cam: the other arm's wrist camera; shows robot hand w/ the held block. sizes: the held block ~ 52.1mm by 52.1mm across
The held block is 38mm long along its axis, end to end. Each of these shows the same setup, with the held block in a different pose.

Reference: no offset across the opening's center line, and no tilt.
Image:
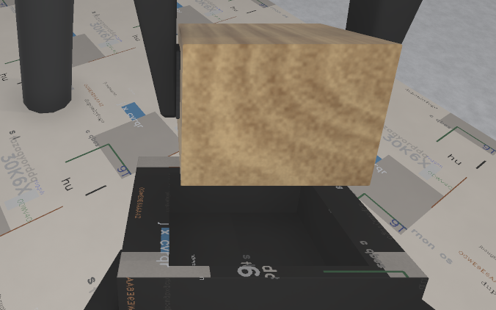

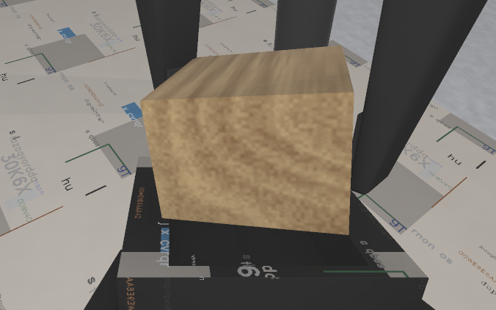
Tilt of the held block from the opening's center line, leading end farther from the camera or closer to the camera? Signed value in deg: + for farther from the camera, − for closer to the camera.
2.5
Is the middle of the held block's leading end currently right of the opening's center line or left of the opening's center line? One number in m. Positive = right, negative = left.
0.002
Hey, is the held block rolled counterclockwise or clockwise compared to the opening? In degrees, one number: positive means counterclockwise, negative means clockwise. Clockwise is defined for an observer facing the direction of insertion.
-20.3
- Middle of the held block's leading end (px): (259, 180)

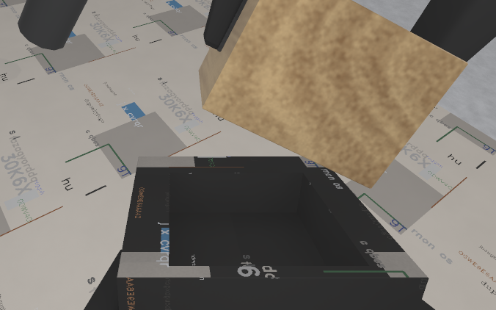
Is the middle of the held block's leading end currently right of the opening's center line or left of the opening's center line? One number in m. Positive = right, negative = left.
0.004
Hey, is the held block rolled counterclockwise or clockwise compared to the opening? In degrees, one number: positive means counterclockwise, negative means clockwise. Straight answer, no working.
-3.5
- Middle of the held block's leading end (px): (269, 119)

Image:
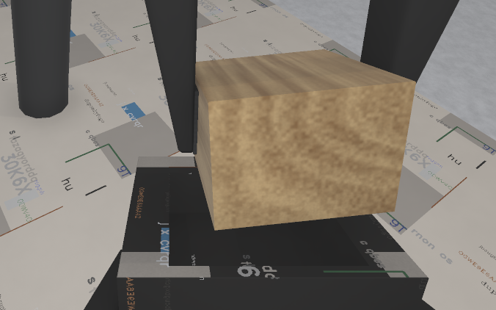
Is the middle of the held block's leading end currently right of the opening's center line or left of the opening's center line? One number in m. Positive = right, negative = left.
0.008
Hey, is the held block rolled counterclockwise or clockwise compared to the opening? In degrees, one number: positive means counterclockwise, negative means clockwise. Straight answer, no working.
2.9
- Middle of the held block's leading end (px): (276, 178)

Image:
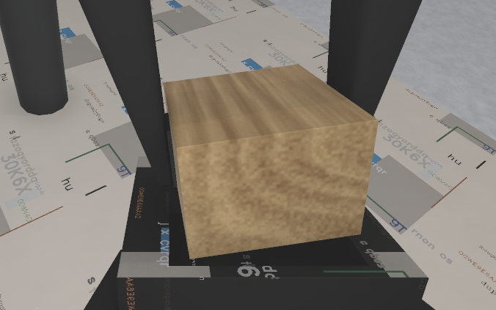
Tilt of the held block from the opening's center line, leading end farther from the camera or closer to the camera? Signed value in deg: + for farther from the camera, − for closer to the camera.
6.5
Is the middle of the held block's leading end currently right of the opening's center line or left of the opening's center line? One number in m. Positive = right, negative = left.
0.000
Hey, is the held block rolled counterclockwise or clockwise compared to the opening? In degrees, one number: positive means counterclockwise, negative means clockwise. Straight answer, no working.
4.3
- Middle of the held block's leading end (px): (251, 196)

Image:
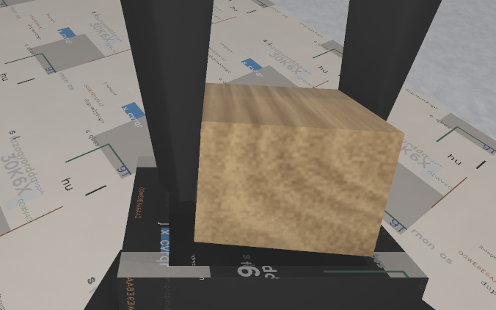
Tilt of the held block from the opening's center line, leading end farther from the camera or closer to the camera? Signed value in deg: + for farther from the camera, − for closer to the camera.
-2.6
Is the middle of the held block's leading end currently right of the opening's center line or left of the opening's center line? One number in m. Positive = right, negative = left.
0.006
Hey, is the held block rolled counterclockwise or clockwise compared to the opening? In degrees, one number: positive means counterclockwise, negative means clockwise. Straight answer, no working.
-5.6
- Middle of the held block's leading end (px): (268, 205)

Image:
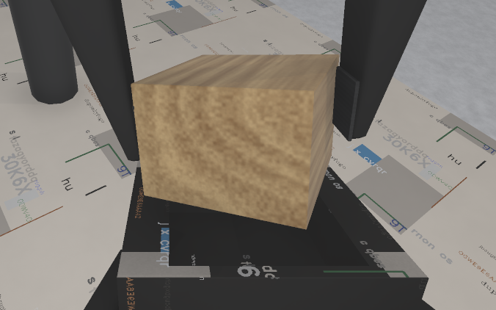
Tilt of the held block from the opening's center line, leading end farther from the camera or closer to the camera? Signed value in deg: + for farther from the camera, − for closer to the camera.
-0.5
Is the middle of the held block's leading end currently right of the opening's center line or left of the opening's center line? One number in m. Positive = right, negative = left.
-0.003
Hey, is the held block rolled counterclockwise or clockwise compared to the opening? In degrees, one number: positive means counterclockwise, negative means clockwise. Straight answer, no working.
-28.8
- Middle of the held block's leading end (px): (243, 174)

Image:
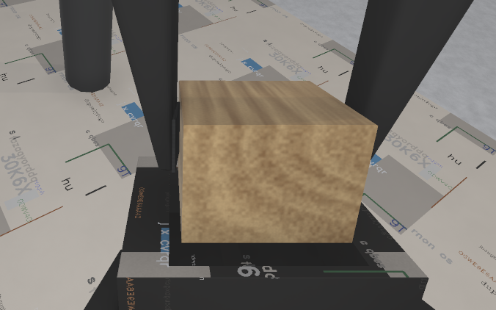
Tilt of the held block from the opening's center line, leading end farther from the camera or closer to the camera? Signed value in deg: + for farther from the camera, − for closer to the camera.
-0.4
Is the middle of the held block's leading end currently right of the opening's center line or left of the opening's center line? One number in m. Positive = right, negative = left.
0.000
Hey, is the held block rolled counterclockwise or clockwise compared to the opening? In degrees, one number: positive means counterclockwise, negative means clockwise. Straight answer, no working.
0.0
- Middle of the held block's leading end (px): (249, 198)
